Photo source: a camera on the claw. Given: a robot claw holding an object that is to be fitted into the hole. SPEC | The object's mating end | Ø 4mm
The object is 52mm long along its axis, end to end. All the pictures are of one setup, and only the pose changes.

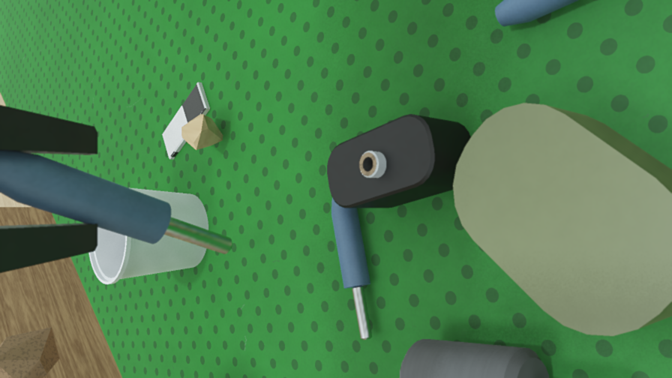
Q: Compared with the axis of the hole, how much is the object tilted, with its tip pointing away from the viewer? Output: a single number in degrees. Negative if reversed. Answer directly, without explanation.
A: 0
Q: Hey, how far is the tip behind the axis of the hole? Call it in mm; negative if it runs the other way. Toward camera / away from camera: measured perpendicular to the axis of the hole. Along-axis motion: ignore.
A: -3.7
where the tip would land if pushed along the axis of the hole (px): [376, 238]

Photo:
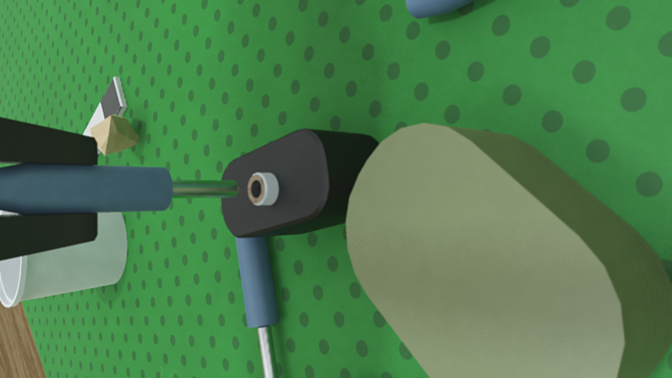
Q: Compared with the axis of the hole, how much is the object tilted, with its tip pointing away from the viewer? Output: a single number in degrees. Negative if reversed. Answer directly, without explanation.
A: 0
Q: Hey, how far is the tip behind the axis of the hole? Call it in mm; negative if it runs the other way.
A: 0.0
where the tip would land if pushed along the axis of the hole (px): [256, 189]

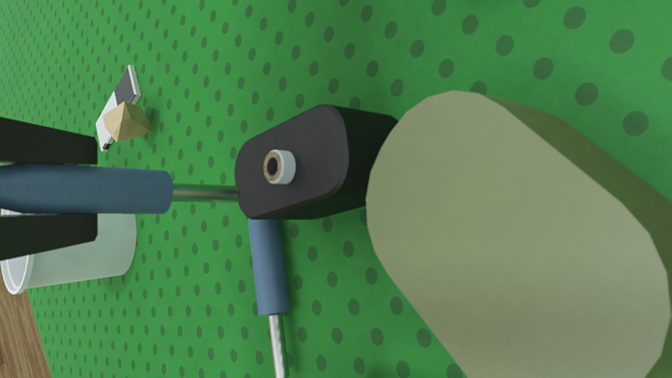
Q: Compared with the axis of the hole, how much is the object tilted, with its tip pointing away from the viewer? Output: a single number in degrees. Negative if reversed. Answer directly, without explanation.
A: 0
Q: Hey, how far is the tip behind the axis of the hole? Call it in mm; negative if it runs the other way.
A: 5.4
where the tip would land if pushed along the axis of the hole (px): [257, 194]

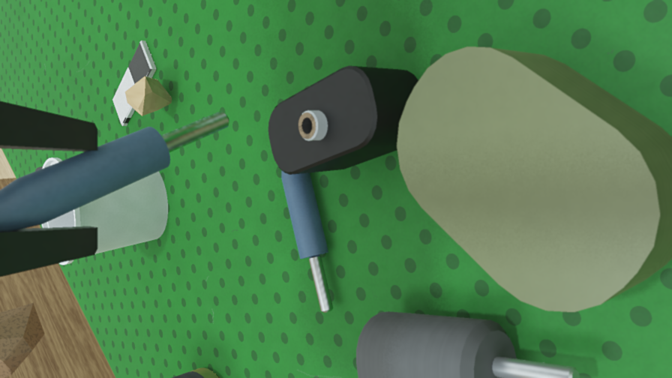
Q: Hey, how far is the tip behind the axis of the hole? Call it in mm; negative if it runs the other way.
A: -1.8
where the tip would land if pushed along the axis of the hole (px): [311, 117]
